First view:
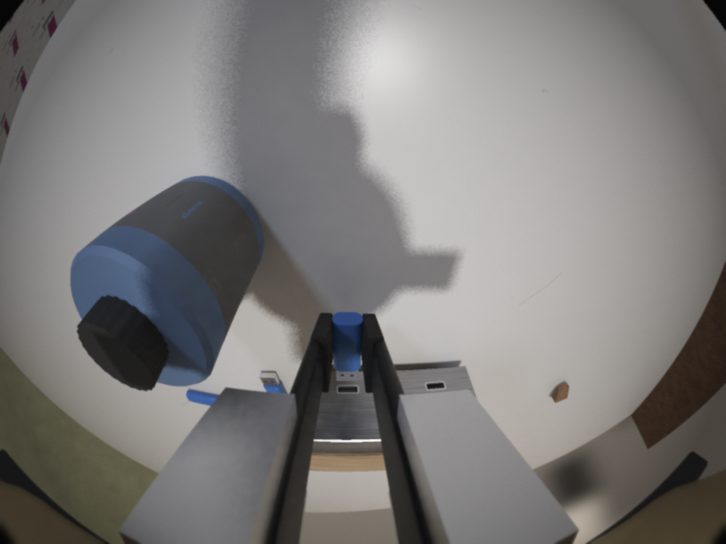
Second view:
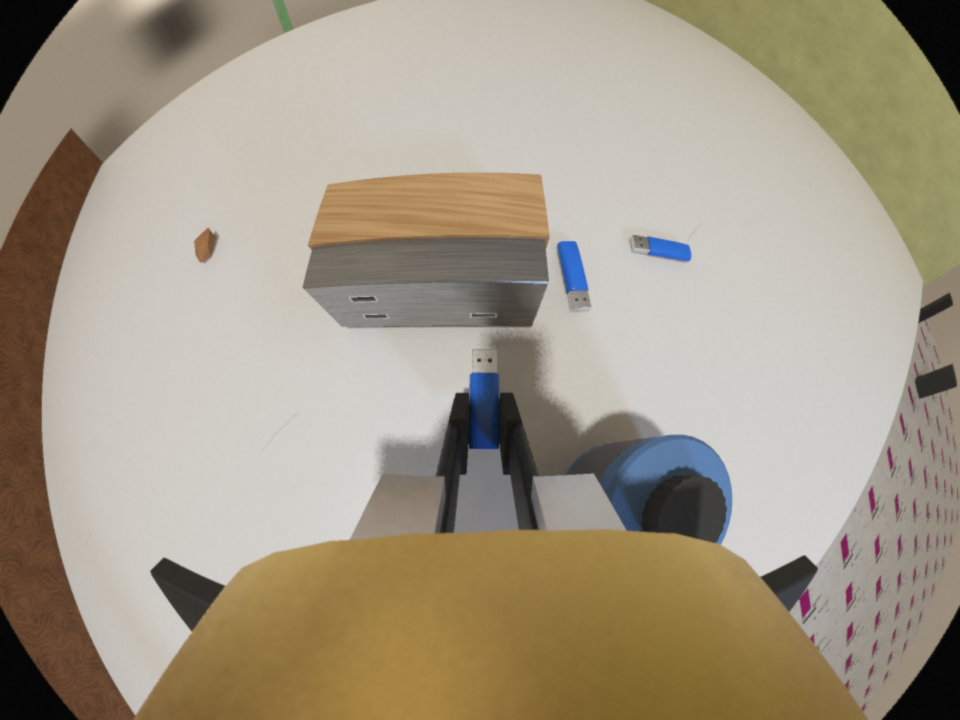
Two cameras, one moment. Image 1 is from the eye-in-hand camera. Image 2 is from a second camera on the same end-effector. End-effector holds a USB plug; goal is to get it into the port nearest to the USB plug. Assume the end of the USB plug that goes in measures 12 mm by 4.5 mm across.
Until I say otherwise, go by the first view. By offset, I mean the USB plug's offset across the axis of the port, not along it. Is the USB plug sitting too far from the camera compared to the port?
No
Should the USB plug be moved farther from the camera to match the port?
Yes
